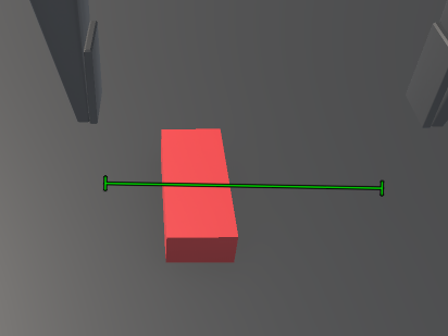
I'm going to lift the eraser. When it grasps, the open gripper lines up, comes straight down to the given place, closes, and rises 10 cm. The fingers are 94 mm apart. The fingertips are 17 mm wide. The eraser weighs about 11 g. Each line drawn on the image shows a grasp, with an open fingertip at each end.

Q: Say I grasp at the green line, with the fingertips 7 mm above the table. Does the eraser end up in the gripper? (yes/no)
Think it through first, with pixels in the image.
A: Open fingertips: [105, 183] and [381, 188]
Way in: clear.
The fingers overlap it by 5 mm from their tips.
Width at the pads: 21 mm
Once gripped, the pads press on it head-on.
Weight: about 11 g
Center of mass: [195, 190], 2 mm horizontally from the middle of where it's gripped
The pads can hold that.
Answer: yes
